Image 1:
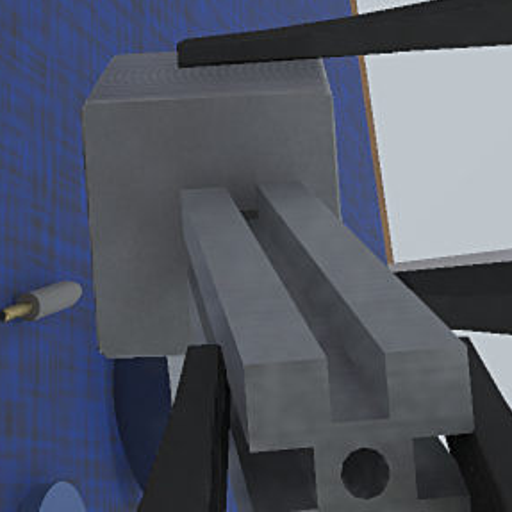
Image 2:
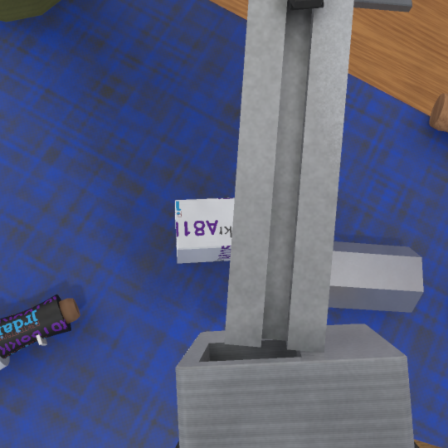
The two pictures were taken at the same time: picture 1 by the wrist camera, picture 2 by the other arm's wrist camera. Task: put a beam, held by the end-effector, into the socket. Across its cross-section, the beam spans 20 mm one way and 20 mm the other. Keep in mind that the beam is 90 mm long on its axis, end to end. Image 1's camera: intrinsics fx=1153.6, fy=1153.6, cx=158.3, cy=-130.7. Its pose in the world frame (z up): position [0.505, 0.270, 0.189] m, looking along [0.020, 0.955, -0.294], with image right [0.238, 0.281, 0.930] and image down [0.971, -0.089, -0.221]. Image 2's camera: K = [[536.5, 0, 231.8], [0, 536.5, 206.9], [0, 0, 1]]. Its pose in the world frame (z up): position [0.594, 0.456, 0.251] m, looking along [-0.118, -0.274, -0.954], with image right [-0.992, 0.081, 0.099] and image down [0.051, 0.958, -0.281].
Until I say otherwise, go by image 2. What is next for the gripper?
Tilt the beam's rear end 8° left and 8° farther from the camera, pivoting on its tip. Shift the beam 5.0 mm left and 1.8 mm closer to the camera. Then guide it straight in.

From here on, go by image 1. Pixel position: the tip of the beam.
[245, 247]

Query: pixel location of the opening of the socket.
[258, 269]

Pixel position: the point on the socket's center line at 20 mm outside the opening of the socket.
[258, 321]

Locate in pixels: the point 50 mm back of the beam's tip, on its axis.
[293, 337]

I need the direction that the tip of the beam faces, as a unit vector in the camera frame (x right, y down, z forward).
[-0.04, 0.10, 0.99]

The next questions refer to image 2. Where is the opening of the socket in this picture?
[251, 349]

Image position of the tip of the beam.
[273, 333]

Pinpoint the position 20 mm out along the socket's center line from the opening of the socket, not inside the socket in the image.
[245, 256]

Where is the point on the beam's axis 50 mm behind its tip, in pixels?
[290, 102]

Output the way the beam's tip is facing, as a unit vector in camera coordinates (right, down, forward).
[-0.07, 0.99, 0.07]

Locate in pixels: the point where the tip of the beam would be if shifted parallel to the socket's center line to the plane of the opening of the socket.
[273, 346]

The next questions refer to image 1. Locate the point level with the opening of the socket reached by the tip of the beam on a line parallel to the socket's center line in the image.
[245, 240]

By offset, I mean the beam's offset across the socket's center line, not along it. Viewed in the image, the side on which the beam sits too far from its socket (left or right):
Left

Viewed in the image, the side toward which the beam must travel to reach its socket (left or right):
Right
